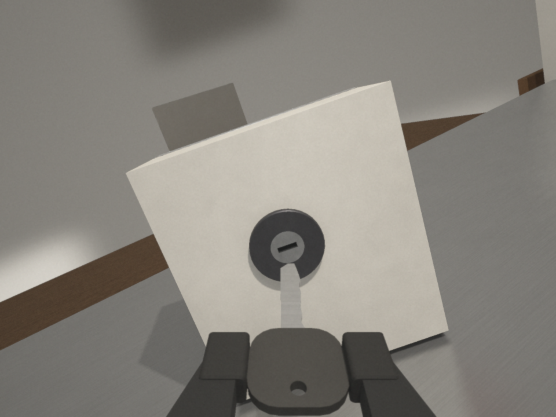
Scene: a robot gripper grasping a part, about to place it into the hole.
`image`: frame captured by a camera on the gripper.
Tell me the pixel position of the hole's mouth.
(287, 247)
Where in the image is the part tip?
(291, 265)
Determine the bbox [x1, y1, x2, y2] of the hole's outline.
[277, 241, 297, 253]
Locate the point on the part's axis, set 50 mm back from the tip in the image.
(297, 381)
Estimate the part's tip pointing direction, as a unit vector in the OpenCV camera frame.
[0.00, -0.42, 0.91]
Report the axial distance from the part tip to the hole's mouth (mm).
15.1 mm
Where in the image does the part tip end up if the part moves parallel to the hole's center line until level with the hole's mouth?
(286, 250)
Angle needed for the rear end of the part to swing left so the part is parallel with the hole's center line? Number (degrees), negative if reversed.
-7
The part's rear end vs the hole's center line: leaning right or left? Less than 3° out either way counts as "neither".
left
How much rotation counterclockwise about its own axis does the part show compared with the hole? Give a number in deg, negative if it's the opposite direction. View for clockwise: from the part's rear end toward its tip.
-18
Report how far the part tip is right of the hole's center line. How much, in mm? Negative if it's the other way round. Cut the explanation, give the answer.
-0.7
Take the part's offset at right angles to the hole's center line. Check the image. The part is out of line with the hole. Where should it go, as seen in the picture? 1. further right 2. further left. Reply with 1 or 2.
1
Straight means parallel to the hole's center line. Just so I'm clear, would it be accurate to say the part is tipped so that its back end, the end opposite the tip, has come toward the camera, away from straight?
No
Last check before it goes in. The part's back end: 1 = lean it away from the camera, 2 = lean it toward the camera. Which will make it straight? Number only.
2
